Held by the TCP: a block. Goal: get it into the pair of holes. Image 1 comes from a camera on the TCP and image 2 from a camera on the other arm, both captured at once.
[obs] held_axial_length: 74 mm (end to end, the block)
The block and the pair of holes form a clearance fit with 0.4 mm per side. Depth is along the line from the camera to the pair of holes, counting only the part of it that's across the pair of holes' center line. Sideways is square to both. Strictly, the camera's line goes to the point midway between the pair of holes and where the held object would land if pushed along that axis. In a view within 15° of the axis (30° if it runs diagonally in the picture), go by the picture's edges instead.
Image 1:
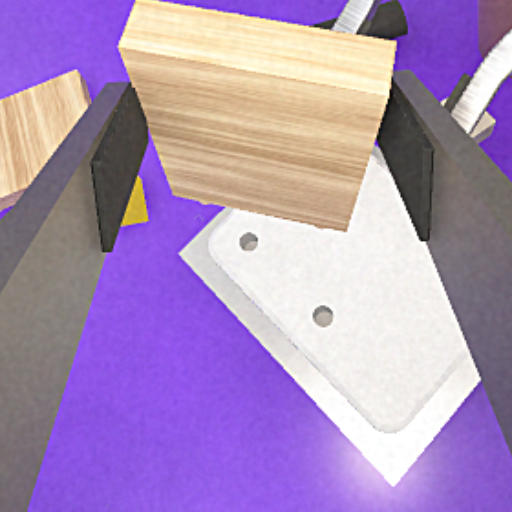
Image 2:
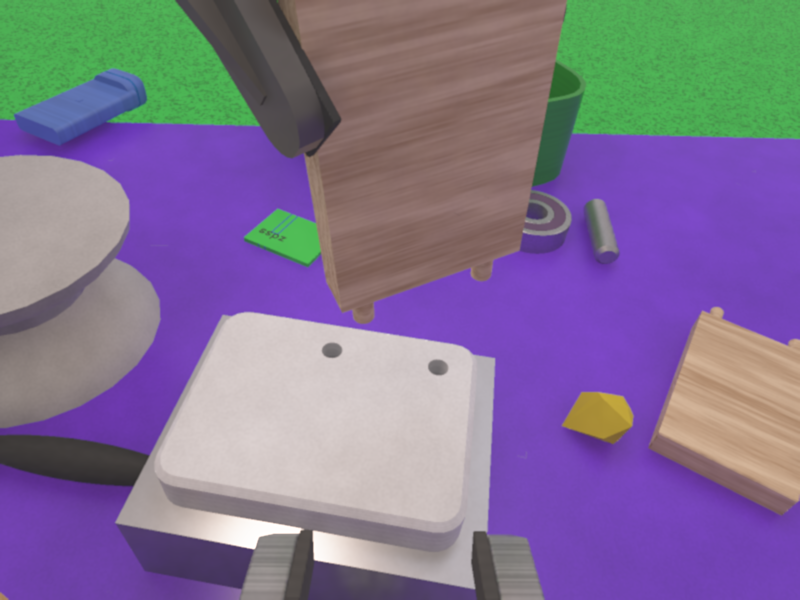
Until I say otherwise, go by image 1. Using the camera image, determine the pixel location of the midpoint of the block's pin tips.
(263, 208)

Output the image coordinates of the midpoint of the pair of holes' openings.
(284, 277)

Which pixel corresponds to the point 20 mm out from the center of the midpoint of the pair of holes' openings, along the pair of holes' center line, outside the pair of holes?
(275, 260)

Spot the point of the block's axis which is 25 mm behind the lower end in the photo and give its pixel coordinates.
(261, 169)

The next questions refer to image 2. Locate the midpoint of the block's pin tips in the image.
(424, 295)

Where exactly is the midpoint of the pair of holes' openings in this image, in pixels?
(384, 358)

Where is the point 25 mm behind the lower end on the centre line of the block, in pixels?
(425, 208)

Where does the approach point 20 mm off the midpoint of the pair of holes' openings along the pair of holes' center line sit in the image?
(388, 305)

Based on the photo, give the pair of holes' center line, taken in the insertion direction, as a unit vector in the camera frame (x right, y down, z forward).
[-0.07, 0.71, 0.70]

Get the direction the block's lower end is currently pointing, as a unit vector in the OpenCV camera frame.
[0.02, 0.65, 0.76]

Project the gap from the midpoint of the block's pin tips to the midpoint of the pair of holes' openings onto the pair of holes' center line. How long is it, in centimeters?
3.0 cm

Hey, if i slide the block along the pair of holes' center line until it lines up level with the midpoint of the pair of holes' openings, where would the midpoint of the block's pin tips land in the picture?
(412, 380)

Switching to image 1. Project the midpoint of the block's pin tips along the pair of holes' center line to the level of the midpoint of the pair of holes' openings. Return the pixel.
(278, 241)

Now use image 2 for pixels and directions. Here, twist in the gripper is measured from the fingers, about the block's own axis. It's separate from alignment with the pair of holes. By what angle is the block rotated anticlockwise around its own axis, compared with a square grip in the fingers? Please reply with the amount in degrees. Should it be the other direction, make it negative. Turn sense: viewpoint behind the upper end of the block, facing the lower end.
-15

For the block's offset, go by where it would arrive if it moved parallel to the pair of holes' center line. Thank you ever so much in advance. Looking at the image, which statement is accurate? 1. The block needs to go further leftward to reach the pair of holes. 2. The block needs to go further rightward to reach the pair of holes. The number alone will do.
1

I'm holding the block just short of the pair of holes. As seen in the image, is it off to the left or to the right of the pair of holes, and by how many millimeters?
To the right, 8 mm

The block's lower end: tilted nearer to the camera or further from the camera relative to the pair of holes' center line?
further

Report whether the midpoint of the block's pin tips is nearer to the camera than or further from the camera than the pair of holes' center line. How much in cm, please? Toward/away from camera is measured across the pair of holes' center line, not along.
nearer, 0.6 cm

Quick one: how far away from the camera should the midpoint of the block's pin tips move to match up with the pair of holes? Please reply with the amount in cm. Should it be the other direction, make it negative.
+0.6

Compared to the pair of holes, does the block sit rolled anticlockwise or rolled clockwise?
anticlockwise

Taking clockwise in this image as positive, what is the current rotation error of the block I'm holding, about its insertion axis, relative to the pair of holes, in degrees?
-33°

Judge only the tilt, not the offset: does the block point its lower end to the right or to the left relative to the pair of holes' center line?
right
